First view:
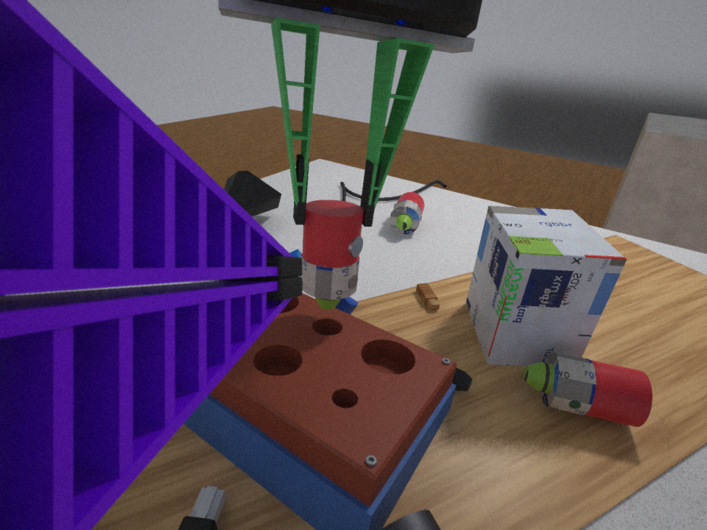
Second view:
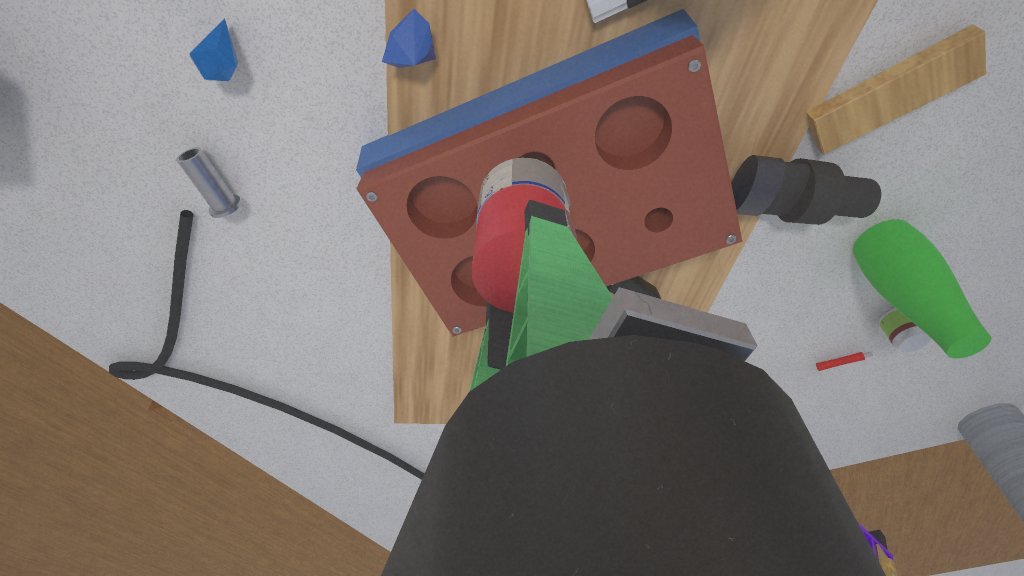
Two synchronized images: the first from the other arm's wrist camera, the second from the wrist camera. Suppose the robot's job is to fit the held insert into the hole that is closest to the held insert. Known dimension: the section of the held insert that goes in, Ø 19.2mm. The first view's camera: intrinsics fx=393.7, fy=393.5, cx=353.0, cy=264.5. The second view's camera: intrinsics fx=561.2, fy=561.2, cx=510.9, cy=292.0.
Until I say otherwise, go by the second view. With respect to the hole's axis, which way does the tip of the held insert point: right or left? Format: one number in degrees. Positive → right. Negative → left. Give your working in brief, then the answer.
Tip at (523, 181)
30 mm back along its center line: (523, 217)
If it were straight, that would be at (525, 216)
The difference has a component of 2.3 px left
At about 2.59 px/mm, that's 2.3 / 2.59 = 0.9 mm
Its back end leans asin(0.9 / 30) = 2° that way, so its tip points right
So: 2
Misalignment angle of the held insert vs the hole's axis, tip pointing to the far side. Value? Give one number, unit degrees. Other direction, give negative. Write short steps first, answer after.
Tip at (523, 181)
30 mm back along its center line: (523, 217)
If it were straight, that would be at (525, 216)
The difference has a component of 1.5 px to the far side
At about 2.26 px/mm, that's 1.5 / 2.26 = 0.7 mm
Its back end leans asin(0.7 / 30) = 1° that way, so its tip points to the near side
So: -1
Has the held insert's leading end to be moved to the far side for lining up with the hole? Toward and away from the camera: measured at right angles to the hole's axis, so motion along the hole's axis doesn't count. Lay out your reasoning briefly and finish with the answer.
The second view: tip at (523, 181), hole at (533, 173)
The first view: tip at (327, 305), hole at (327, 326)
Let g be the gap along the axis, d the offset away from the second view's camera, and s the offset to the right in the second view
s ≈ -4.8 mm
In the second view it looks 2.9 mm out along the axis: 0.43 g + 0.9 d + 0.02 s = 2.9
In the first view it looks 13.1 mm out along the axis: 0.83 g - 0.35 d - 0.43 s = 13.1
Solving: g = 12.2 mm, d = -2.5 mm
So: Yes
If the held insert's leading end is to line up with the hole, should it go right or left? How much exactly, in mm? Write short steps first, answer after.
Tip at (523, 181), hole at (533, 173)
Gap along the axis ≈ 12.2 mm
Pushed straight in, it lands at (522, 168)
Its miss has a component of 10.7 px left
Scale that way ≈ 2.24 px/mm
Offset = 10.7 / 2.24 = 4.8 mm
So: Right, 4.8 mm
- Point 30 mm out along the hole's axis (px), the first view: (331, 285)
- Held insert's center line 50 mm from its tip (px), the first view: (332, 233)
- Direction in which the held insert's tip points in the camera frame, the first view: [-0.08, 0.91, 0.40]
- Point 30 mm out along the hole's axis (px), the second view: (536, 205)
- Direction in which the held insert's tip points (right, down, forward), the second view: [0.02, -0.63, 0.78]
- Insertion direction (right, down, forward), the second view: [-0.01, -0.61, 0.79]
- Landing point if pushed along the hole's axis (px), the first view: (326, 321)
